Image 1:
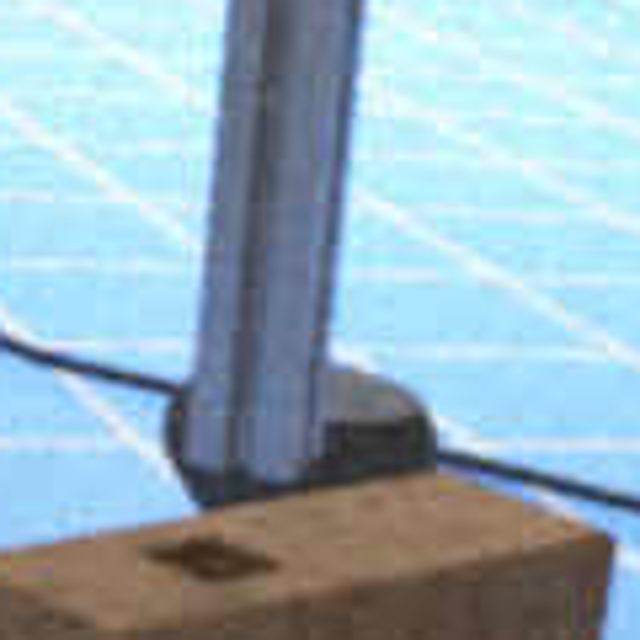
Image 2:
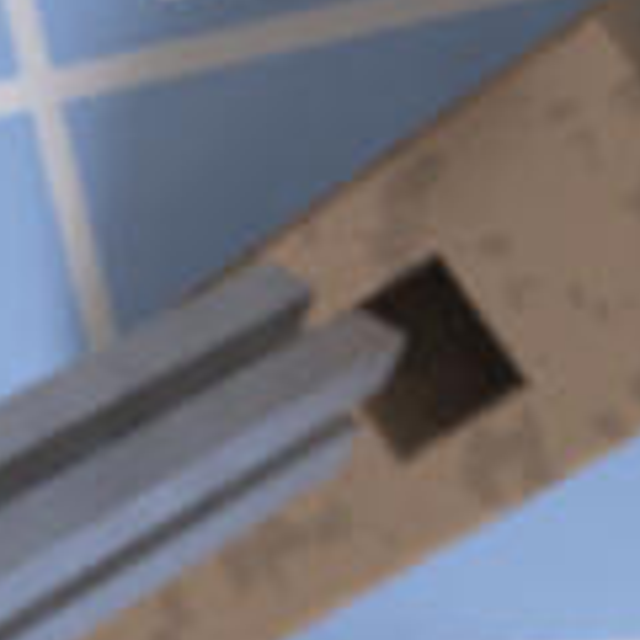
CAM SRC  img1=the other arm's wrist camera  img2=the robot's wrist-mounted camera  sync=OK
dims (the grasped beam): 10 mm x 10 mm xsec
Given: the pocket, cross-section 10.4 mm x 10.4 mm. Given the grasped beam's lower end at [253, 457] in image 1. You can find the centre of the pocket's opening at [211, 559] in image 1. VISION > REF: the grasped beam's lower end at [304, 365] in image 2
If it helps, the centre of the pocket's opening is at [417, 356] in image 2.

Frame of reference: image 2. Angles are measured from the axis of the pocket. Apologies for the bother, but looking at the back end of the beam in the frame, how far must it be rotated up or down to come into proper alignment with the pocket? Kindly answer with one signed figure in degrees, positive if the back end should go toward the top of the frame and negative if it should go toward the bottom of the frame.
-2°
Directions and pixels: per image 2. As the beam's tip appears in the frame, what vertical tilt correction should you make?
Tip tilted up
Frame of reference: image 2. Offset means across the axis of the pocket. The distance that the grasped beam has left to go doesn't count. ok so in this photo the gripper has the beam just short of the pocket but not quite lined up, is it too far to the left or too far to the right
too far to the left
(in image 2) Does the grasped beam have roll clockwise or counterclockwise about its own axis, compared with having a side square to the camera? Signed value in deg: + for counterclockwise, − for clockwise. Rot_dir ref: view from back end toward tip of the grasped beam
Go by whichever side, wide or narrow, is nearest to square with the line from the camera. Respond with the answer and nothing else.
31
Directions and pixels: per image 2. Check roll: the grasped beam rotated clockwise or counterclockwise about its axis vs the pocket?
Counterclockwise
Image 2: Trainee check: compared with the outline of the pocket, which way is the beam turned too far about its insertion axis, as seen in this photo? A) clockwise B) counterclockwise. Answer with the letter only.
B
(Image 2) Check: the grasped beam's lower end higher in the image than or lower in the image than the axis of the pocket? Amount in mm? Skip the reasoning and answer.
2 mm higher
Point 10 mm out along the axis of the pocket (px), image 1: [223, 456]
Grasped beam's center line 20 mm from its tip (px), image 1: [274, 243]
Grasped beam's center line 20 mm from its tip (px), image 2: [151, 453]
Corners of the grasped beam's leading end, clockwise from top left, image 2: [268, 259], [406, 336], [340, 469], [207, 391]
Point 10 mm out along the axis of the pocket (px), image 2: [346, 401]
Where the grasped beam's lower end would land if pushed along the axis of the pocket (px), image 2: [381, 318]
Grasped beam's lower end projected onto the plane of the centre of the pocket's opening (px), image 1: [240, 568]
